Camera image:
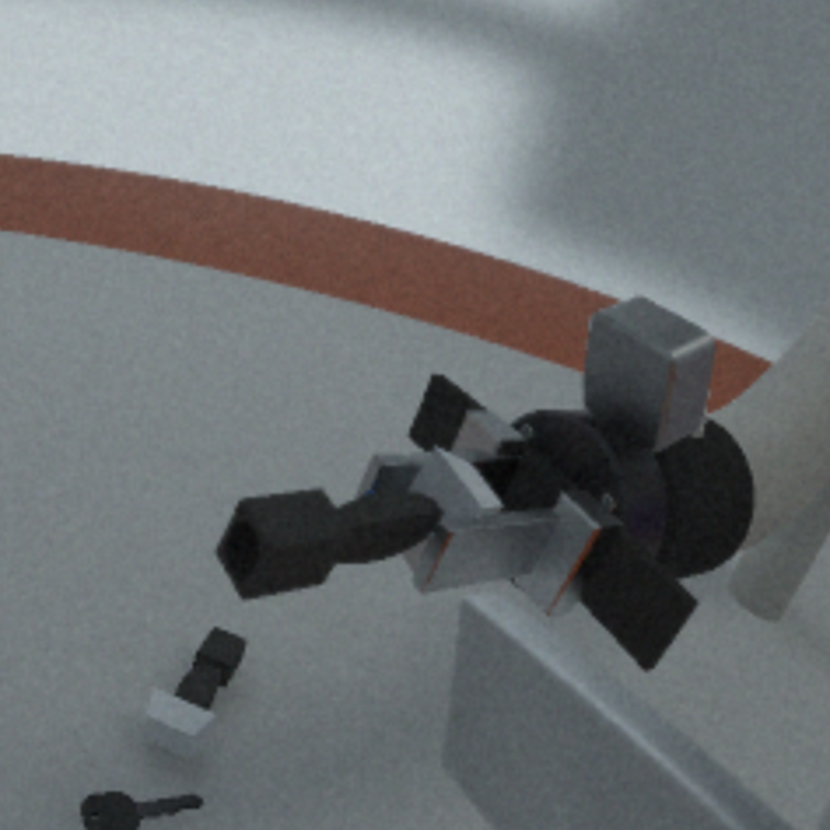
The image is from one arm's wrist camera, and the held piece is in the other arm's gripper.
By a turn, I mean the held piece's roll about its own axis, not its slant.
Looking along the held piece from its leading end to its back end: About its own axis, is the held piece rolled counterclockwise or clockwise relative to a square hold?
Clockwise

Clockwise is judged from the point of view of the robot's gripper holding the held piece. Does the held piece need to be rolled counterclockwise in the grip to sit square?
No

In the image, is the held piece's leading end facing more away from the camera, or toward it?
Toward

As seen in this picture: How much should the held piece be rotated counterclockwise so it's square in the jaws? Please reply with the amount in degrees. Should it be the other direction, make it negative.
11

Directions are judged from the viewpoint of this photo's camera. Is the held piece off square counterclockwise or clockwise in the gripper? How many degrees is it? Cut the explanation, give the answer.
11° clockwise
